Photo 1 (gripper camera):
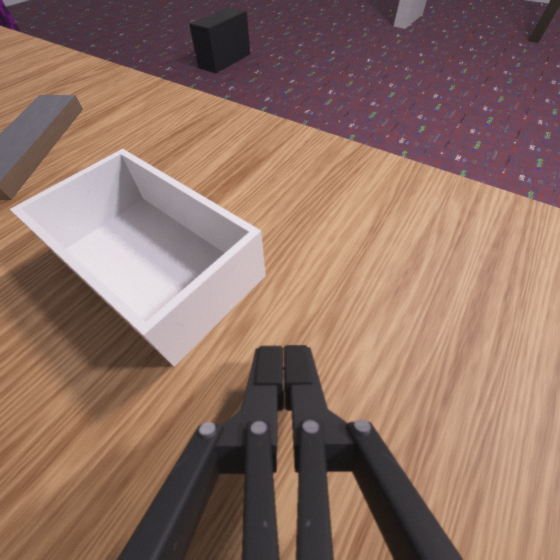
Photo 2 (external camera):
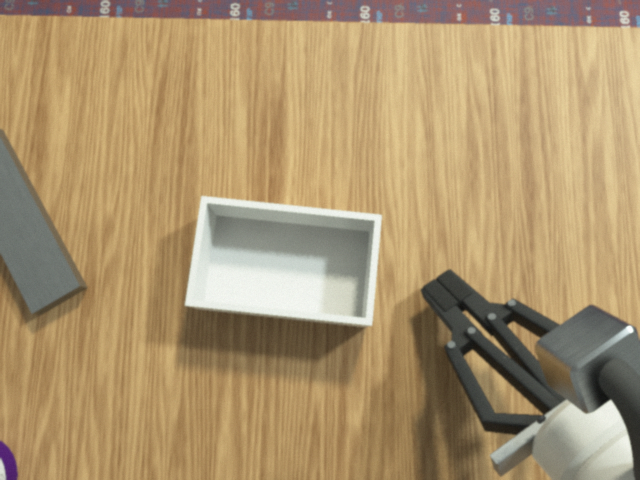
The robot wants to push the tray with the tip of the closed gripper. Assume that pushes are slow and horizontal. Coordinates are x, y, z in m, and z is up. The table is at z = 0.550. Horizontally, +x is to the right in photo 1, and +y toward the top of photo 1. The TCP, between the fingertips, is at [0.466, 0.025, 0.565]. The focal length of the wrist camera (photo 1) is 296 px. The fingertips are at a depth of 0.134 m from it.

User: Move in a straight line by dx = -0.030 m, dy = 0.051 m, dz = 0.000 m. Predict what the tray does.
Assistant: It slides, and turns counterclockwise by about 10° (seen from above).

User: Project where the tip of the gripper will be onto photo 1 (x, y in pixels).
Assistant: [228, 269]
